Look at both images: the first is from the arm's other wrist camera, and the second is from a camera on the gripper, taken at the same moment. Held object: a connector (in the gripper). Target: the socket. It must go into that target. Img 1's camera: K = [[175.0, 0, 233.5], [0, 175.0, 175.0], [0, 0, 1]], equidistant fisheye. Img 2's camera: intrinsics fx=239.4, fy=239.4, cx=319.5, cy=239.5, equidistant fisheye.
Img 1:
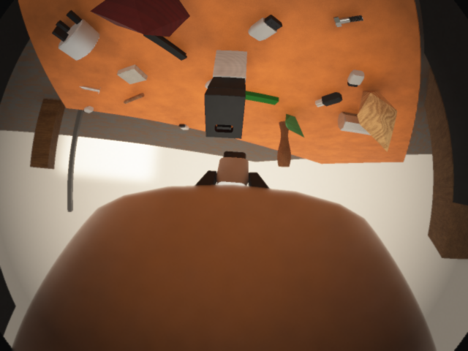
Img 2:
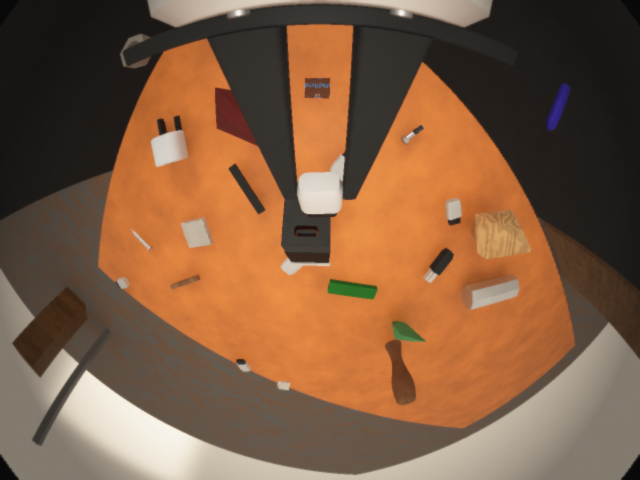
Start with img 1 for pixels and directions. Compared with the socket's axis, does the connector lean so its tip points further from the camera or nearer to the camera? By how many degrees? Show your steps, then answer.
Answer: If it were straight, the connector would be seen about 40° from end-on
It's seen about 39° from end-on
Its back end leans 40 - 39 = 1° nearer to the camera, so its tip points further from the camera
So: 1° further

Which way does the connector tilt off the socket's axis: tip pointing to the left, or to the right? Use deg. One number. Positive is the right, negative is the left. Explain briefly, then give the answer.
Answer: Tip at [234, 155]
20 mm back along its center line: [232, 175]
If it were straight, that would be at [233, 176]
The difference has a component of 1.1 px to the left
At about 1.6 px/mm, that's 1.1 / 1.6 = 0.7 mm
Its back end leans asin(0.7 / 20) = 2° that way, so its tip points to the right
So: 2

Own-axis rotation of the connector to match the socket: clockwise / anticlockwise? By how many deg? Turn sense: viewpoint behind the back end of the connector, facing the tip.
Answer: 1° clockwise
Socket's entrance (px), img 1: [223, 128]
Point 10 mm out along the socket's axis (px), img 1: [222, 134]
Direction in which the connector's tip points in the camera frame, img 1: [0.07, -0.71, 0.70]
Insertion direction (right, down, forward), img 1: [0.04, -0.72, 0.69]
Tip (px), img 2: [321, 210]
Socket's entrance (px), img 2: [306, 231]
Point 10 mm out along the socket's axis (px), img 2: [305, 226]
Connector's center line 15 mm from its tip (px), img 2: [320, 197]
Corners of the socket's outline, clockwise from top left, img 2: [294, 225], [318, 225], [318, 237], [293, 236]
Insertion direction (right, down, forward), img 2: [0.01, 0.27, 0.96]
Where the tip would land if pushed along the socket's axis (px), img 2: [322, 231]
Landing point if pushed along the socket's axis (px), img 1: [236, 129]
